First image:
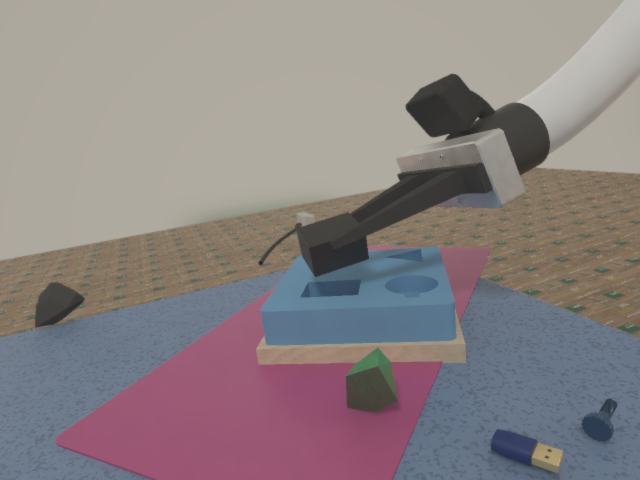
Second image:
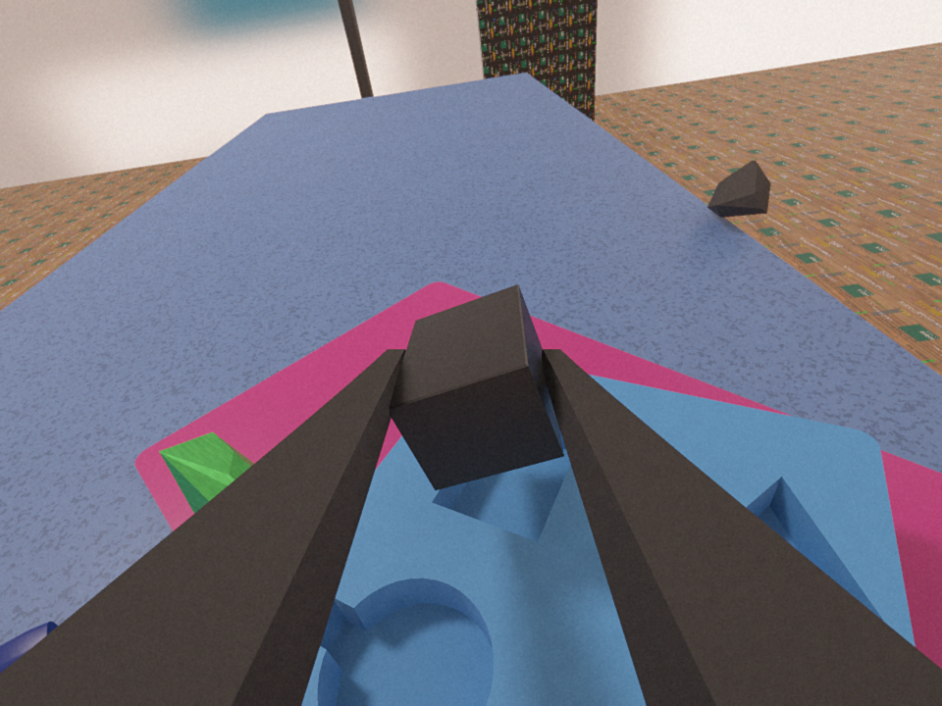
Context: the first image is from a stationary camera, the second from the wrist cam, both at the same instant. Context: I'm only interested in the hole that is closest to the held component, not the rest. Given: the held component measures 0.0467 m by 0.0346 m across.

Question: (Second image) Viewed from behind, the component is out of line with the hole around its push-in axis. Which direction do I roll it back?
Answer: Clockwise
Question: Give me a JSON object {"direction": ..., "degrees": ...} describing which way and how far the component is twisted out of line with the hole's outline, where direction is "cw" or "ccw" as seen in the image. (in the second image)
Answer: {"direction": "ccw", "degrees": 27}
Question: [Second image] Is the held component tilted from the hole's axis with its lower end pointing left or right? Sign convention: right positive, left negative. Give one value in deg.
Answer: +14
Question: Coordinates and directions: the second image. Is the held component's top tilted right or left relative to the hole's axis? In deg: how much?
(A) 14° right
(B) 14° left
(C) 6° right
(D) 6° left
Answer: B
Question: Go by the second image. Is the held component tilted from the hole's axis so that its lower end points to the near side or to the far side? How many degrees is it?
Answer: 8° to the near side
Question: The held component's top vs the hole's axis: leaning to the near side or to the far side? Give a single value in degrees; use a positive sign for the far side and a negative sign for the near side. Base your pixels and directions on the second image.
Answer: +8
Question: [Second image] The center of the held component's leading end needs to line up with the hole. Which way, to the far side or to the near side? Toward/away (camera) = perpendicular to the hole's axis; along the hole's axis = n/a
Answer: far side
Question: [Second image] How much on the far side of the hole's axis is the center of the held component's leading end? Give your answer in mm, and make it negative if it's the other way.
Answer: -4.8
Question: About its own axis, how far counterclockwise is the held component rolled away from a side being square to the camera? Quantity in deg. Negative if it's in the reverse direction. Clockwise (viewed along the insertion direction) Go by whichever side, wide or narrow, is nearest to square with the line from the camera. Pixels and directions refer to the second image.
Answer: -15
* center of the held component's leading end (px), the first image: (334, 258)
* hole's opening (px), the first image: (331, 288)
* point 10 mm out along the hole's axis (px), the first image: (330, 277)
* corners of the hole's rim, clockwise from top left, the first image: (308, 282), (361, 279), (358, 295), (299, 297)
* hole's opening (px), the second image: (512, 462)
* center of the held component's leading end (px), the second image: (497, 417)
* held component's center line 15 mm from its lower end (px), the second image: (479, 377)
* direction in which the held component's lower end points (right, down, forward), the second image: [0.37, 0.81, 0.46]
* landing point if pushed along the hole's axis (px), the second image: (505, 475)
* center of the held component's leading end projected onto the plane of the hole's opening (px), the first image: (338, 288)
